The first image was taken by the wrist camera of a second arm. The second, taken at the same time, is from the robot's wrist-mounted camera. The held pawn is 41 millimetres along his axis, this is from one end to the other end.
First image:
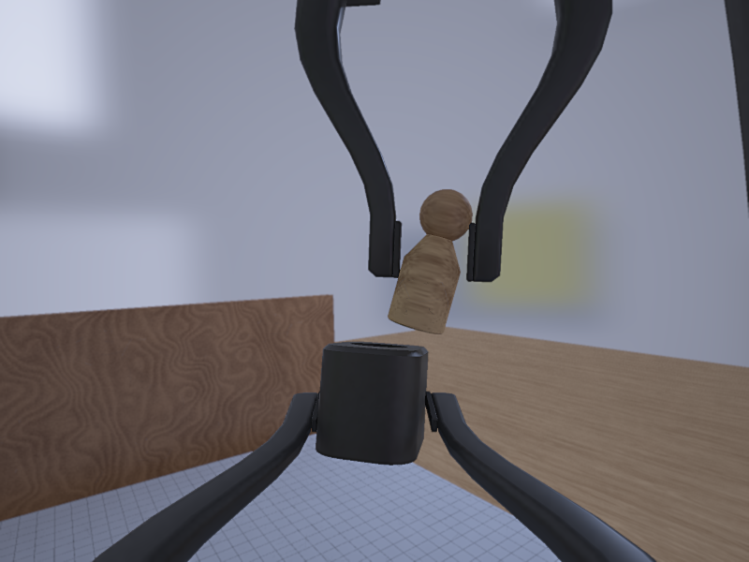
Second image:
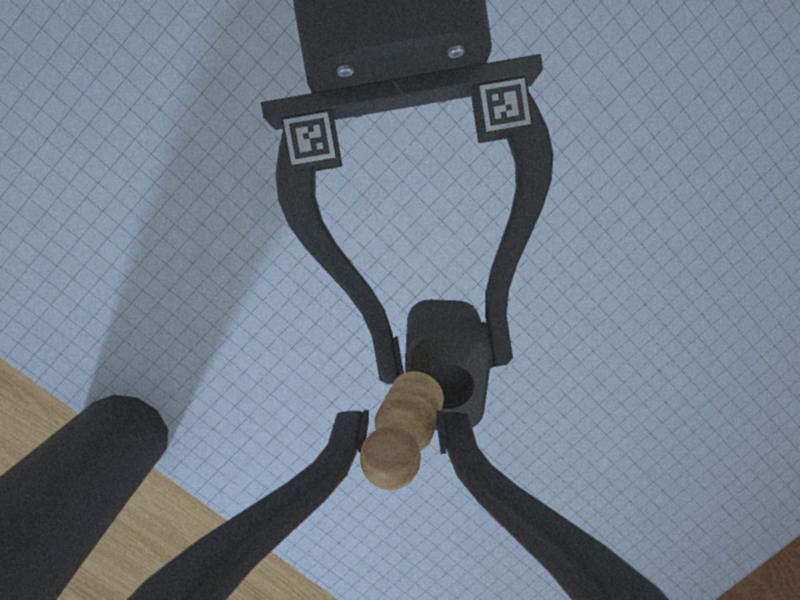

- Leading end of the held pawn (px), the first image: (414, 325)
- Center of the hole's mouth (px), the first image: (379, 345)
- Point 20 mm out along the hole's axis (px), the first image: (383, 278)
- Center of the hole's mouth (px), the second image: (448, 387)
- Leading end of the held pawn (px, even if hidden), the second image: (416, 395)
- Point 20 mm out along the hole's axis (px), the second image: (453, 425)
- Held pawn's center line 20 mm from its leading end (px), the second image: (402, 429)
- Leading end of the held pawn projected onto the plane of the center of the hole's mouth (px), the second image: (416, 384)
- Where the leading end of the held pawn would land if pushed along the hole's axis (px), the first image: (413, 347)
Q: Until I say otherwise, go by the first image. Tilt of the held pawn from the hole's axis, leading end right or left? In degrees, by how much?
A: 12° left
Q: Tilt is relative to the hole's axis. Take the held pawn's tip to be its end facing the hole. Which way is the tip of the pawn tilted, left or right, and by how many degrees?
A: Left, 12 degrees
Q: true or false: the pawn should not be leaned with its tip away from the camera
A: true
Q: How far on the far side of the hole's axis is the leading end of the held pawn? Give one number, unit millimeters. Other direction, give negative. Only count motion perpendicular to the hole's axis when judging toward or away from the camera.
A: -2.1
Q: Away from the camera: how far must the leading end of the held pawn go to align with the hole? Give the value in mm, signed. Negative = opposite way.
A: +2.1
